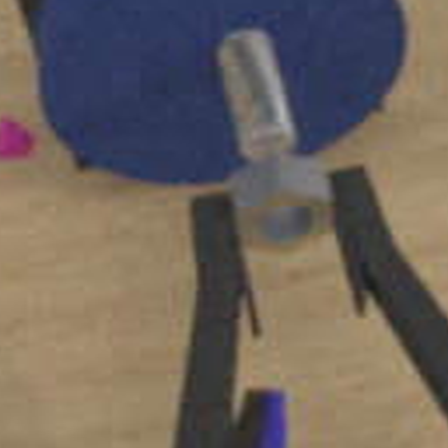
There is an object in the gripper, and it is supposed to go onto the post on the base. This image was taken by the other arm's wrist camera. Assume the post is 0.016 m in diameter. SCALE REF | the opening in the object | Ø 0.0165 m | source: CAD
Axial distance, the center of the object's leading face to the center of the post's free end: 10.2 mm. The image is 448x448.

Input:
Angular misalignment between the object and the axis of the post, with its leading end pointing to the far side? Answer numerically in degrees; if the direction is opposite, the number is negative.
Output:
+5
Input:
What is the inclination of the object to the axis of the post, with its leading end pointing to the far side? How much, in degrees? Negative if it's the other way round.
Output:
+5
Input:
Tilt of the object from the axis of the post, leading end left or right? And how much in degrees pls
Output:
1° right
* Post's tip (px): (268, 146)
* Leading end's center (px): (277, 184)
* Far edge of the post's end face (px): (271, 160)
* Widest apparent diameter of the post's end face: 52 px
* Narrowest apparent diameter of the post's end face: 29 px
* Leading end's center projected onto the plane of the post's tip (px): (269, 154)
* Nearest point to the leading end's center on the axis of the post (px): (275, 176)
